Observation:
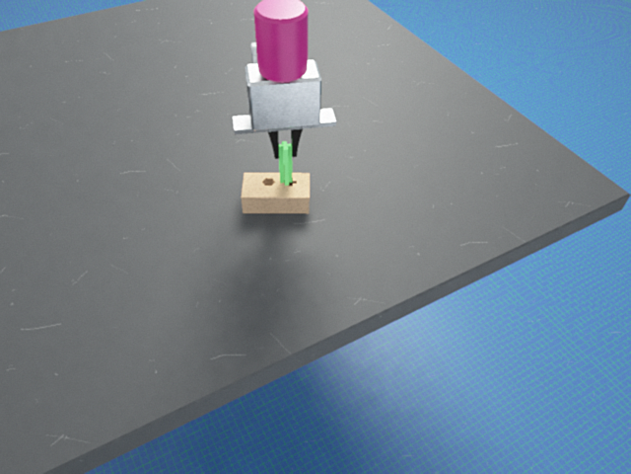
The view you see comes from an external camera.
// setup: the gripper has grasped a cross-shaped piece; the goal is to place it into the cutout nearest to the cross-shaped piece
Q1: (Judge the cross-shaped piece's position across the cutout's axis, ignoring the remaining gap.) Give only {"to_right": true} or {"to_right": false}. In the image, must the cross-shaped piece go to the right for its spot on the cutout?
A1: {"to_right": true}
